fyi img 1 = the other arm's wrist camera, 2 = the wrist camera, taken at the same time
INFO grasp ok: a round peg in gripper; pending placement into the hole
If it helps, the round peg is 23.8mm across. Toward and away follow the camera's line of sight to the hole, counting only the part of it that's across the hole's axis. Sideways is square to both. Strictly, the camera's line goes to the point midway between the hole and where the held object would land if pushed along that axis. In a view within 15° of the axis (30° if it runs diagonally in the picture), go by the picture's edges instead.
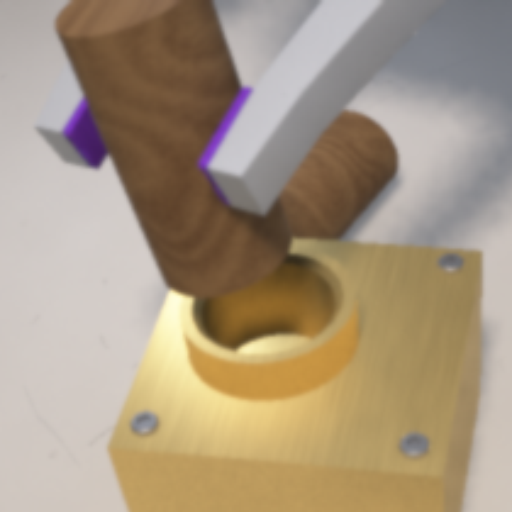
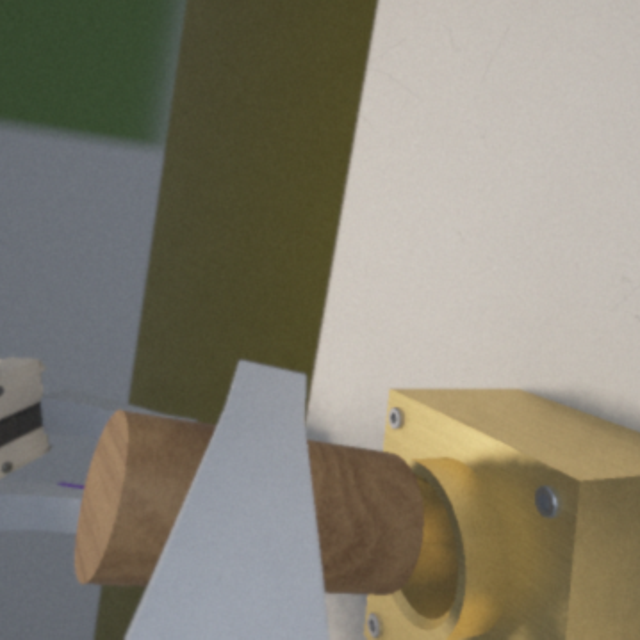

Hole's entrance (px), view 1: [267, 300]
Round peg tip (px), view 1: [226, 253]
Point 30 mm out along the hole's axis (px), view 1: [245, 163]
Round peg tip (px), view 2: [382, 520]
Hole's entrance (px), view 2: [413, 547]
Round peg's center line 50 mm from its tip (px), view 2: [109, 493]
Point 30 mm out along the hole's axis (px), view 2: [266, 565]
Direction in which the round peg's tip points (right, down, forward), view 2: [0.86, 0.28, 0.43]
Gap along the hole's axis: 8.8 mm
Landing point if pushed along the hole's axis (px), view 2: [423, 516]
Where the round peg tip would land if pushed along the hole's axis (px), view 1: [233, 291]

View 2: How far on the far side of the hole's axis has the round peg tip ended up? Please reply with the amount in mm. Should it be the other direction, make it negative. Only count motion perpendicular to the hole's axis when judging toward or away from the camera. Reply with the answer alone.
-4.8

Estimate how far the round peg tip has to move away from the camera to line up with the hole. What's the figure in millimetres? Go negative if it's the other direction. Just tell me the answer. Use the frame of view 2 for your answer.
4.8

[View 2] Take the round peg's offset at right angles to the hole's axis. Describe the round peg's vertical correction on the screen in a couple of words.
Move it down

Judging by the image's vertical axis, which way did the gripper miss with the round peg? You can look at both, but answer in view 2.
Up

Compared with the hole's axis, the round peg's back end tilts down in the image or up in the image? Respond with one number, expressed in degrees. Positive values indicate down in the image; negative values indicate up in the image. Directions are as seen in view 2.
-8

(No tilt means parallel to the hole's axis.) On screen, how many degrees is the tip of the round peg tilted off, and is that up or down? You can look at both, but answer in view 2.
8°, down

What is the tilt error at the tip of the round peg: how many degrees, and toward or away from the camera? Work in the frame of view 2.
6° away from the camera
